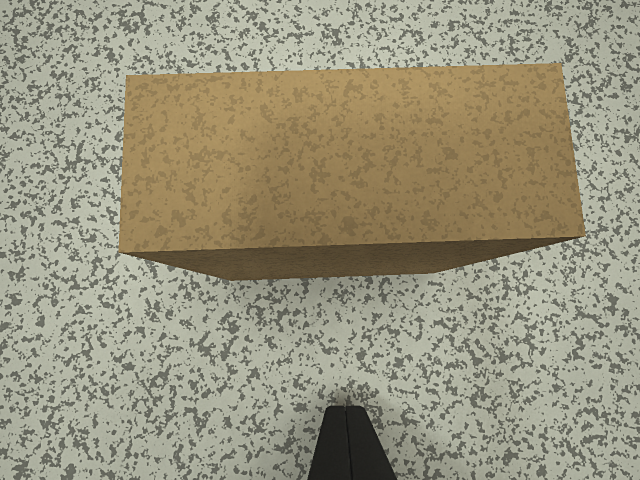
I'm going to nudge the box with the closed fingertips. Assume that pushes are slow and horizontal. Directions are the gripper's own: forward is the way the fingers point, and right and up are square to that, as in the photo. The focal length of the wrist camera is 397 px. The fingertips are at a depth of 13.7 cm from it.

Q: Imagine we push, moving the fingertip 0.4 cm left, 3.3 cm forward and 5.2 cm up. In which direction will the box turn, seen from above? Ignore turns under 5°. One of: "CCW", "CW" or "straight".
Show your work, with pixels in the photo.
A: The push goes from [344, 411] to [333, 236].
In the photo, it goes mostly up.
The center of mass is at [336, 211]. Projected to the push's height, it's at [332, 229].
The push's line passes through the center of mass.
Pushing up, through the center of mass, slides it with almost no turn.
Answer: straight
